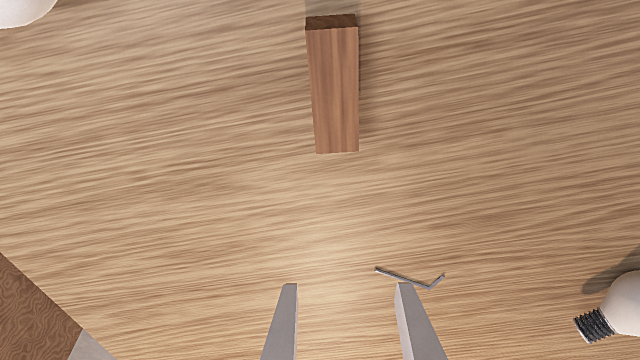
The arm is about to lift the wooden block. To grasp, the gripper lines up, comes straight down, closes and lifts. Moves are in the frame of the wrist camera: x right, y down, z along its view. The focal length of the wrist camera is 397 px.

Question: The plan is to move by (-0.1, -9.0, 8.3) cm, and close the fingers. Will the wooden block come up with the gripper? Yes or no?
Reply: Yes

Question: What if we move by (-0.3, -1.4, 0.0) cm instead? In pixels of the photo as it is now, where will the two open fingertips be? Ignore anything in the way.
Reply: (290, 252) and (388, 251)
